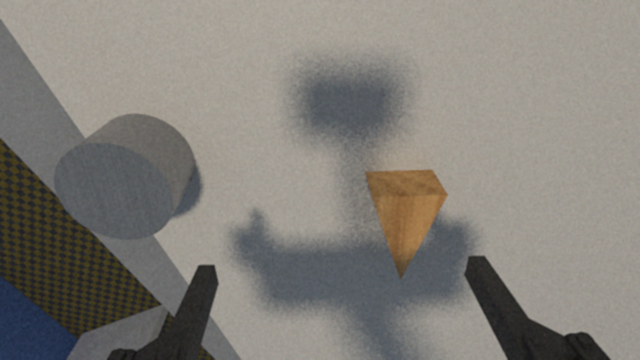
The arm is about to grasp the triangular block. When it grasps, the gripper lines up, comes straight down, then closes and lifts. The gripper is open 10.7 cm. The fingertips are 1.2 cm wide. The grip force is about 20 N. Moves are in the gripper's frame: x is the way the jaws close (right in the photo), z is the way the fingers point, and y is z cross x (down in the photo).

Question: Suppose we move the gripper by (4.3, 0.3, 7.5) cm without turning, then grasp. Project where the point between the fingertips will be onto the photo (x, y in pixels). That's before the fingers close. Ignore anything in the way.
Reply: (402, 185)

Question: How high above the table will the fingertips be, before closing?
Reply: 1.5 cm

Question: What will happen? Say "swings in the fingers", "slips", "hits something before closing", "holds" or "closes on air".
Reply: holds
